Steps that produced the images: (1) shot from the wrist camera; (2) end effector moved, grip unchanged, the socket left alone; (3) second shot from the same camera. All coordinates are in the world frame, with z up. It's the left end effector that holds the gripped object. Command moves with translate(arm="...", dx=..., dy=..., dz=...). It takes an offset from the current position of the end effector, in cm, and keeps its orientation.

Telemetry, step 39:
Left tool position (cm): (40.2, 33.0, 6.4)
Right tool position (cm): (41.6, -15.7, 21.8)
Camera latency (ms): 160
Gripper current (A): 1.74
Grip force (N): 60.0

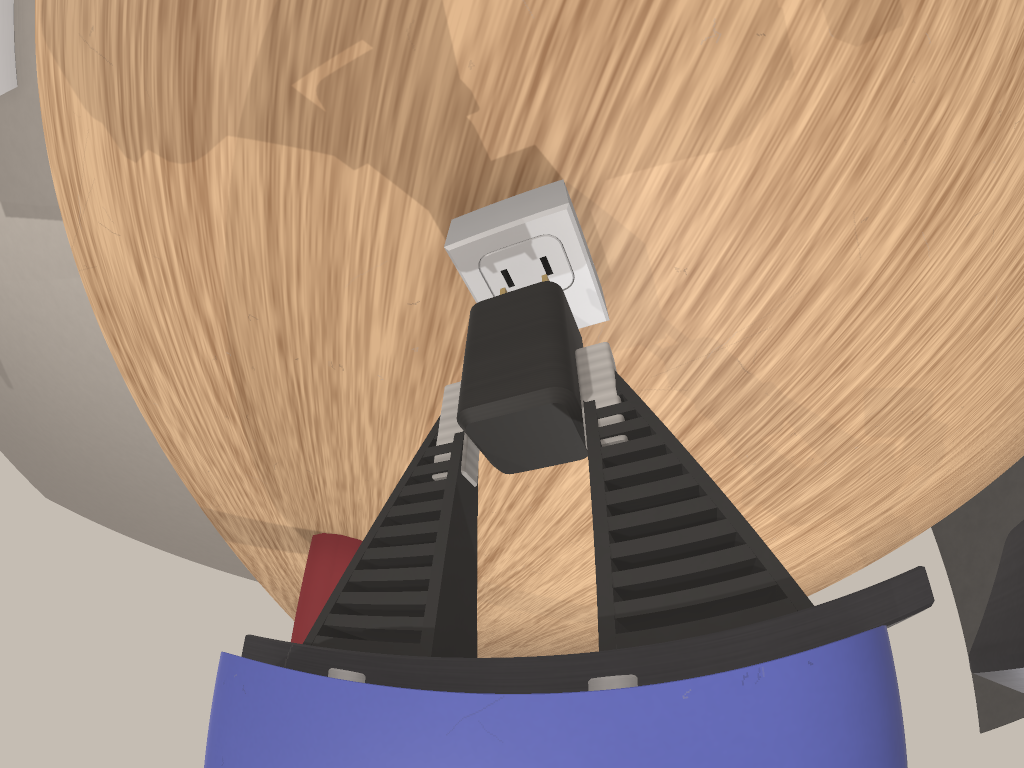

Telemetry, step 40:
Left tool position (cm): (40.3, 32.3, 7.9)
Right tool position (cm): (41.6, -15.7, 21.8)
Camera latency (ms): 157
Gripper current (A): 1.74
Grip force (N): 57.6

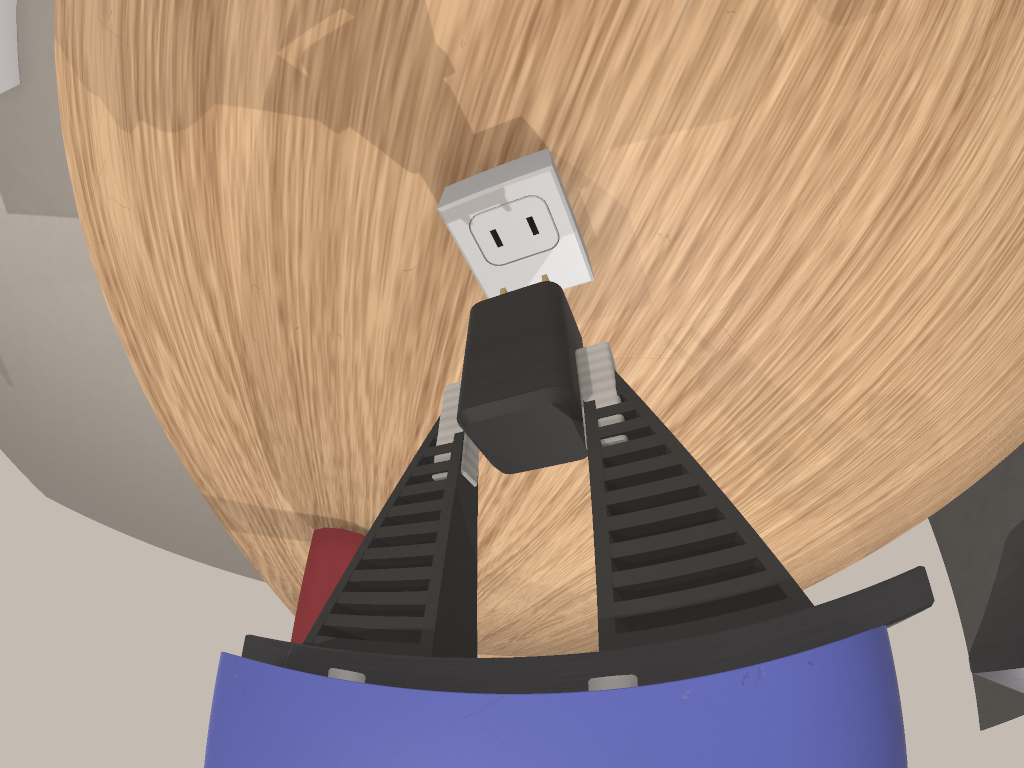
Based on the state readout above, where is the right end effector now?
(41.6, -15.7, 21.8)

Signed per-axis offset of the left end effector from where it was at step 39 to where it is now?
(0.1, -0.7, 1.5)

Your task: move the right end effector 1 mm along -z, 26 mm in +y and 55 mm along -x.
translate(arm="right", dx=-5.5, dy=2.6, dz=-0.1)
